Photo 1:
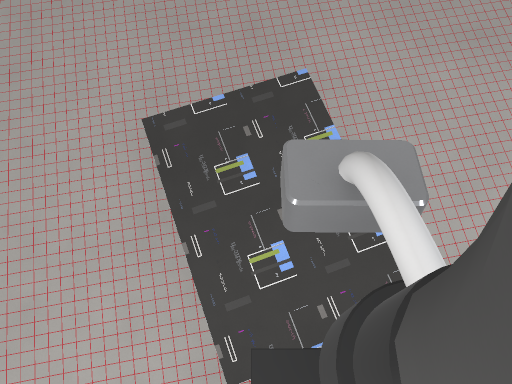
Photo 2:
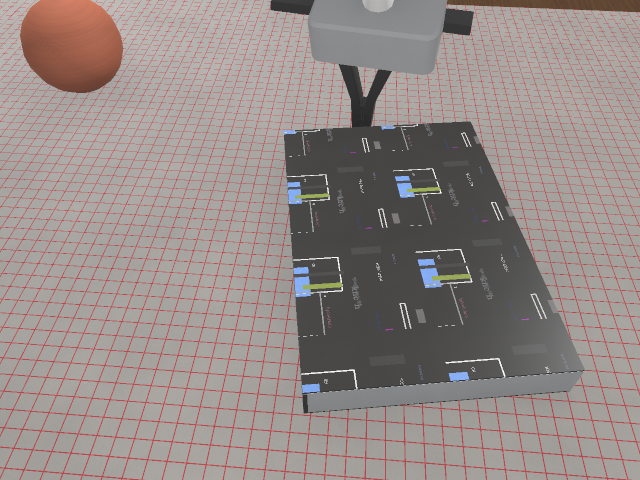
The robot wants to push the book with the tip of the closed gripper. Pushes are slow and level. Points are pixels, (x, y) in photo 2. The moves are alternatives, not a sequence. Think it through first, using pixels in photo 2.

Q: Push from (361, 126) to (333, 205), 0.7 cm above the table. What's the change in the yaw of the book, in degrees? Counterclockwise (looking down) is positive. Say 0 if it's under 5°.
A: Center of mass: (402, 239)
Looking along the push, its line passes 4.6 cm right of the center of mass.
Pushing on the right turns it counterclockwise.
Answer: 18

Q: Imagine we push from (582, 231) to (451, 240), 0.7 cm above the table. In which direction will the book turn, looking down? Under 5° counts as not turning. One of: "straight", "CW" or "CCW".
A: Center of mass: (402, 239)
The line of the push goes through the center of mass.
That leaves almost no lever to turn it.
Answer: straight

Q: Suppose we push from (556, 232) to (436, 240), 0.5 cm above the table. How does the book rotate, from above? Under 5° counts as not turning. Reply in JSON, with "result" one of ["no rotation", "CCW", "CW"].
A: Center of mass: (402, 239)
Looking along the push, its line passes 0.3 cm right of the center of mass.
That leaves almost no lever to turn it.
Answer: {"result": "no rotation"}

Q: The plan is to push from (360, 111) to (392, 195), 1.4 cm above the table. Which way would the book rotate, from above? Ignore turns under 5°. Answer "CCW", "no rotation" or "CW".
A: Center of mass: (402, 239)
Looking along the push, its line passes 0.3 cm left of the center of mass.
That leaves almost no lever to turn it.
Answer: no rotation

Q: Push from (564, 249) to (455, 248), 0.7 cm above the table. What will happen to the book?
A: Center of mass: (402, 239)
Looking along the push, its line passes 0.3 cm left of the center of mass.
That leaves almost no lever to turn it.
Answer: It slides along with almost no turn.
